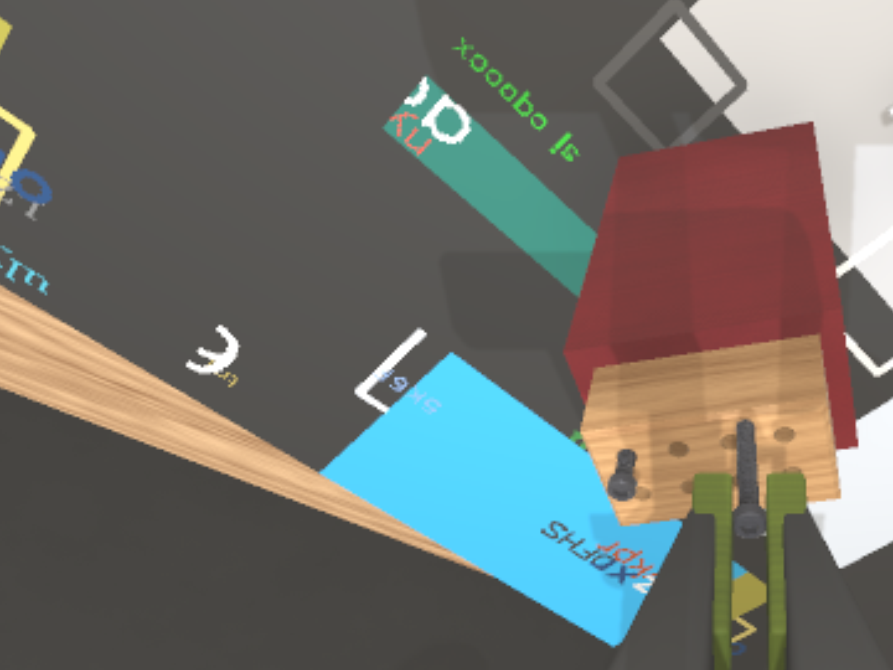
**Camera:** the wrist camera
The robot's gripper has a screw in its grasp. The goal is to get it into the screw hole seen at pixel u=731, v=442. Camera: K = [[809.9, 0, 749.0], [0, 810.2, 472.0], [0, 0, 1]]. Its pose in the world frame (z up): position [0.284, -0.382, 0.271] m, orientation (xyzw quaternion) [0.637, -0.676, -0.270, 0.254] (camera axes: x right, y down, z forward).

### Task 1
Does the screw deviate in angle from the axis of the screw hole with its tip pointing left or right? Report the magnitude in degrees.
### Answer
Left, 1.5 deg
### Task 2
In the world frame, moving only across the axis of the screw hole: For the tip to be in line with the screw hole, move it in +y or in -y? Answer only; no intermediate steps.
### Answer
+y
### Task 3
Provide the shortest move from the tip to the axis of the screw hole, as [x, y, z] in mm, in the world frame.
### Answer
[-9.7, 3.8, 0.0]
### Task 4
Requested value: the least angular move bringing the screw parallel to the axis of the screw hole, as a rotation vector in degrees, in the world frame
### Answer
[-2, -5, 0]
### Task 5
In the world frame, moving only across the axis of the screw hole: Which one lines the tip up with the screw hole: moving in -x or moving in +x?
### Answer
-x
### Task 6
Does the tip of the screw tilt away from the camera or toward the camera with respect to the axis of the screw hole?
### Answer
Away
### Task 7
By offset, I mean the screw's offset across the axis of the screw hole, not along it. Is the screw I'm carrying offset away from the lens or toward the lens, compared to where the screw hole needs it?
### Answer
It's offset toward the lens.
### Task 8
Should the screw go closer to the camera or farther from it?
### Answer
Farther
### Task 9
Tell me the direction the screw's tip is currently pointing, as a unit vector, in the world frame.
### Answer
[-0.08, 0.03, -1.00]
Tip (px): x=745, y=426
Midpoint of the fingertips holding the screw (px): x=749, y=499
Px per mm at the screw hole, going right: 4.6
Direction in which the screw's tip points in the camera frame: [-0.03, -0.62, 0.78]
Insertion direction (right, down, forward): [0.00, -0.69, 0.73]
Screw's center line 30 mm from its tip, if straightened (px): x=744, y=536
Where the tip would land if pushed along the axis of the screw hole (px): x=745, y=407
